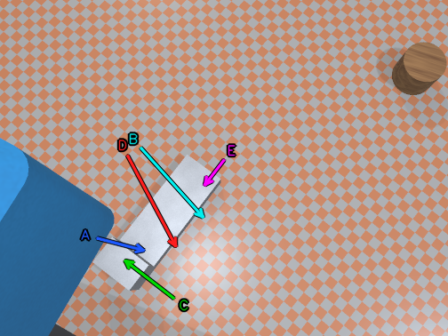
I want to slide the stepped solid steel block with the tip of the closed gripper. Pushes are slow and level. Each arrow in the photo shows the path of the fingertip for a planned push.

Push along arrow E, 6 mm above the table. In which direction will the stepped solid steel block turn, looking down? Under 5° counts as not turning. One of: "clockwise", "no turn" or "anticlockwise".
no turn
